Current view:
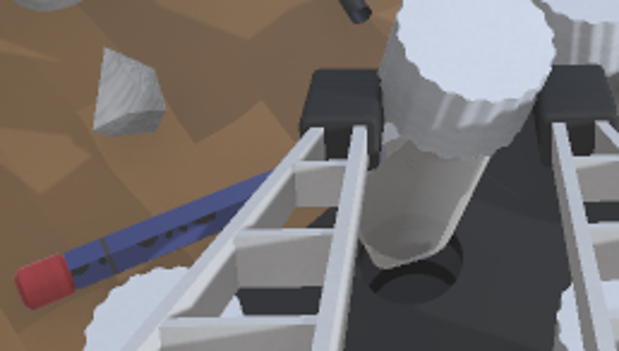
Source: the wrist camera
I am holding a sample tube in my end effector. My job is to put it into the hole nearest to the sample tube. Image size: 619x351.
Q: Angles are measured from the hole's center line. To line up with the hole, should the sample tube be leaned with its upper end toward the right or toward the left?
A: Its upper end should be leaned toward the left.
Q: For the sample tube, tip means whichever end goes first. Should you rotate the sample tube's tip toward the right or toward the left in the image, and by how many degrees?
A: Toward the right, 14°
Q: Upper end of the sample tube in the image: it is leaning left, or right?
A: right
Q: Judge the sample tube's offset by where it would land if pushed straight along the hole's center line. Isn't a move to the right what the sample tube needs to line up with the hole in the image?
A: Yes
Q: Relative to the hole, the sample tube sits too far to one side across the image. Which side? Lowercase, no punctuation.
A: left
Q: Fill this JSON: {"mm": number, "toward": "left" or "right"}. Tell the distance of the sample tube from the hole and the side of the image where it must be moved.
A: {"mm": 4.4, "toward": "right"}
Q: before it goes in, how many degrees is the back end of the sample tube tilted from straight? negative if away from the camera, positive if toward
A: +4°
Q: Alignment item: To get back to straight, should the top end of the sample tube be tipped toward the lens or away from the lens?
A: The top end should be tipped 4° away from the lens.
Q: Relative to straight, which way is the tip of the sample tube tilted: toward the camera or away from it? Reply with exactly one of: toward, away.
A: away
